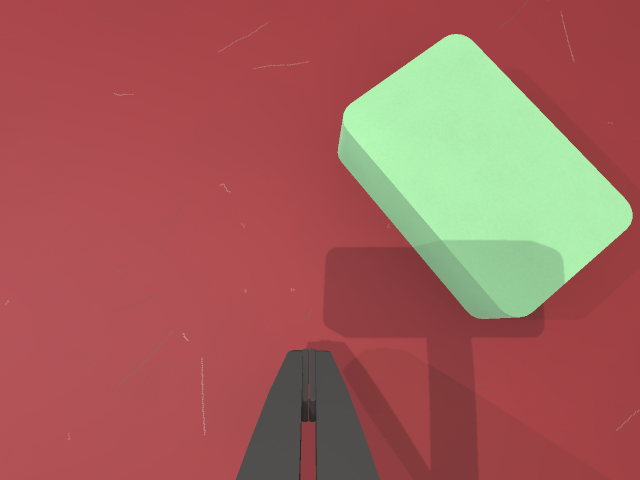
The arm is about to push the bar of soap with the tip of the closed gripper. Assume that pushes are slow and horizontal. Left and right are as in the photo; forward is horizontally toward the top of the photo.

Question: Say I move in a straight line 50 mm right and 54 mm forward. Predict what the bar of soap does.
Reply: It slides along with almost no turn.

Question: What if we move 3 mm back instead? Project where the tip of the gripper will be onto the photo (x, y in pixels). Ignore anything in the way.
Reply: [309, 369]

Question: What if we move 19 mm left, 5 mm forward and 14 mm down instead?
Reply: [254, 341]

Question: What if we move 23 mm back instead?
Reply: [308, 439]

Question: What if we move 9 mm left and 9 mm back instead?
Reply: [281, 389]

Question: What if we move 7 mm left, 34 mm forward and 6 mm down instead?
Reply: [288, 255]

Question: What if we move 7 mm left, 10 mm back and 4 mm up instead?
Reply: [285, 396]
